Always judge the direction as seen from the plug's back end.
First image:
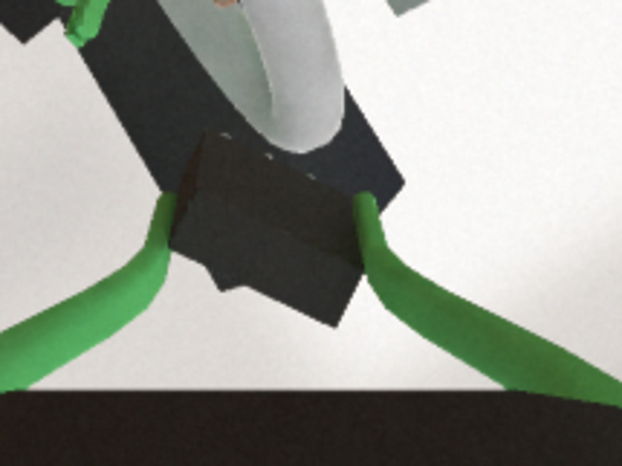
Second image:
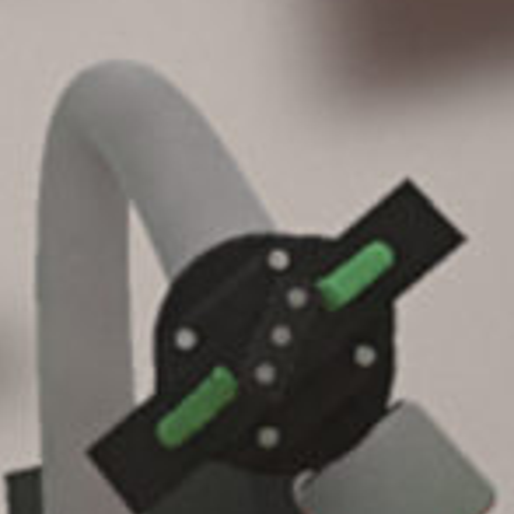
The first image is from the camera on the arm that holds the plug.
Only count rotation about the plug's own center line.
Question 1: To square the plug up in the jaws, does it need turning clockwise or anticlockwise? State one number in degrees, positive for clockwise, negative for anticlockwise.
-26
